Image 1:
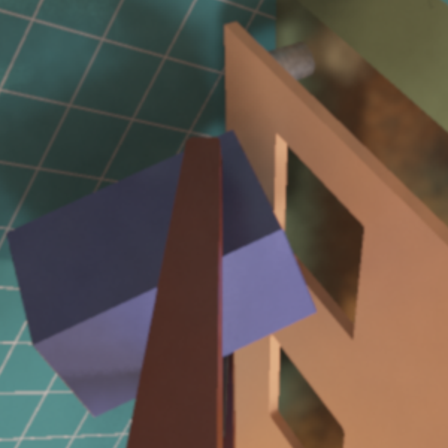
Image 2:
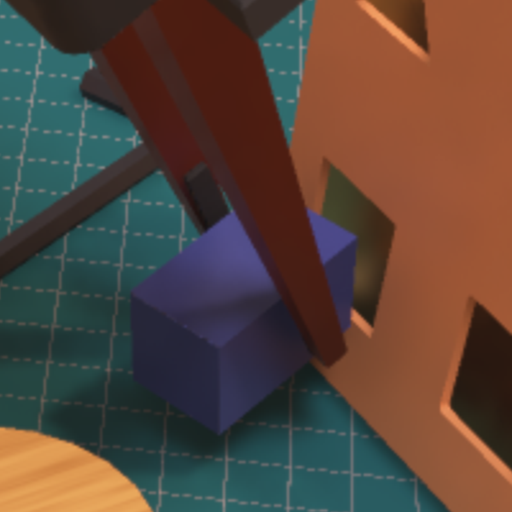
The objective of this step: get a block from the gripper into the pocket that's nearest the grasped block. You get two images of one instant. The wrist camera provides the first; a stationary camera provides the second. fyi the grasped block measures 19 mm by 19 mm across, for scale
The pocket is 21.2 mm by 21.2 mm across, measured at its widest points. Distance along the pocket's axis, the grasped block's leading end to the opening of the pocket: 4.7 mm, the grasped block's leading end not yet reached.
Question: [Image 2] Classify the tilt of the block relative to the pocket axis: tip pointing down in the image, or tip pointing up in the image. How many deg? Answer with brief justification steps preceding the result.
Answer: Tip at (309, 255)
30 mm back along its center line: (184, 356)
If it were straight, that would be at (149, 296)
The difference has a component of 66.2 px down in the image
At about 6.45 px/mm, that's 66.2 / 6.45 = 10.3 mm
Its tail end leans asin(10.3 / 30) = 20° that way, so its tip points up in the image
Answer: 20 degrees up

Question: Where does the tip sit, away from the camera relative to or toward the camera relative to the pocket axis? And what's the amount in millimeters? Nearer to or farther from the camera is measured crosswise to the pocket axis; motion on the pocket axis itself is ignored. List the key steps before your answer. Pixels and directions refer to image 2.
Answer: Image 2: tip at (309, 255), pocket at (347, 247)
Image 1: tip at (275, 220), pocket at (314, 237)
Let g be the gap along the axis, d the offset away from image 2's camera, and s the offset downward in image 2
s ≈ -0.1 mm
In image 2 it looks 6.1 mm out along the axis: 0.85 g + 0.53 d = 6.1
In image 1 it looks -3.9 mm across the axis (down is positive): -0.98 d - 0.17 s = -3.9
Solving: g = 4.7 mm, d = 4.0 mm
Answer: 4.0 mm away

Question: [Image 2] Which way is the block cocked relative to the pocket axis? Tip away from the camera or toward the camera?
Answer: away

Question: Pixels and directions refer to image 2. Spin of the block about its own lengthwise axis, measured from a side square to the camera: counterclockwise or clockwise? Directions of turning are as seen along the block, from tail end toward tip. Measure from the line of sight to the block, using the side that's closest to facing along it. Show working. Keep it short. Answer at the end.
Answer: Across its tip, its midline runs from (265, 230) to (354, 282)
Square to the camera, that would run from (274, 208) to (344, 302)
So it's rolled about 35° counterclockwise
Answer: counterclockwise

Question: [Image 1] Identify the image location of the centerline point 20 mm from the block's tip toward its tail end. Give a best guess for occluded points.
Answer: (137, 285)

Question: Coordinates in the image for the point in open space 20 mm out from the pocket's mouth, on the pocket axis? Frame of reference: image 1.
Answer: (181, 291)

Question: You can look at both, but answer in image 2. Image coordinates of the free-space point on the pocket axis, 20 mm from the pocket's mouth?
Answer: (241, 274)

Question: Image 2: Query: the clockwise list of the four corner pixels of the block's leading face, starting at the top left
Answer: (267, 184), (358, 236), (351, 325), (264, 274)

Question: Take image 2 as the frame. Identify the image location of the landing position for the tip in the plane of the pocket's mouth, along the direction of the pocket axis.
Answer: (334, 249)

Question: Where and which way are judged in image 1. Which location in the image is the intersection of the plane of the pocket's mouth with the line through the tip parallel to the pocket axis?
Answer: (306, 209)
